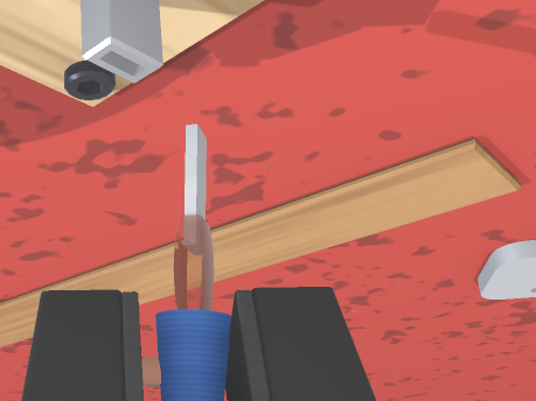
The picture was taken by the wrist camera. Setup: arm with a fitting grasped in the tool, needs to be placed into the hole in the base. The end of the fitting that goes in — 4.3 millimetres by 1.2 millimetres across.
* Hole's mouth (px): (123, 63)
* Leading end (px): (196, 131)
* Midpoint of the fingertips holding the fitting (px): (182, 332)
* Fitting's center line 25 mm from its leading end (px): (192, 370)
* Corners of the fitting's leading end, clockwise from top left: (185, 124), (197, 123), (206, 138), (195, 139)
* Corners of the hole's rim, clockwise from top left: (99, 58), (111, 50), (146, 68), (134, 76)
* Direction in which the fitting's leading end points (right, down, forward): [0.05, -0.97, 0.24]
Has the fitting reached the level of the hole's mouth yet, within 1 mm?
No
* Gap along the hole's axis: 5.1 mm
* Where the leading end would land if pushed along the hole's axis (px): (193, 90)
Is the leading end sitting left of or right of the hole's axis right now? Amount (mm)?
Right, 7.0 mm
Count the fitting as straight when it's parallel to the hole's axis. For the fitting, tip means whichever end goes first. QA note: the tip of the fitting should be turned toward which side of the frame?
Left
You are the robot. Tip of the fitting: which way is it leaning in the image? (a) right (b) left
a
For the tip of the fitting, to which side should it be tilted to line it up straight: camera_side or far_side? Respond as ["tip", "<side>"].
["tip", "far_side"]
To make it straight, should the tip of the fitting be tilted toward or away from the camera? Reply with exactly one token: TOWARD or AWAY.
AWAY
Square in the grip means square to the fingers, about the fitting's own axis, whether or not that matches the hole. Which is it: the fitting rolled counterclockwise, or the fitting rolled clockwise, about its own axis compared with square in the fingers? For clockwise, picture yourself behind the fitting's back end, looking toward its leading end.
Counterclockwise
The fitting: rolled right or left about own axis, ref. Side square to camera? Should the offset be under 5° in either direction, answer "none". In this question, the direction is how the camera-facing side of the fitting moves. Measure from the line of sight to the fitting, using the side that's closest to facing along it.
Left
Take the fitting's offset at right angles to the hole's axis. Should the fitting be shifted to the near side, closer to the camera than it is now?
Yes
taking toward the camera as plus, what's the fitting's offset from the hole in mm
-5.9 mm
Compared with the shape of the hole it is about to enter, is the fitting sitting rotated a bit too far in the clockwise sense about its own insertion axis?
Yes
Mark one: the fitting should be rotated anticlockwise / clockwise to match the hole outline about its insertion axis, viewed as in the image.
anticlockwise
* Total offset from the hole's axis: 9.2 mm
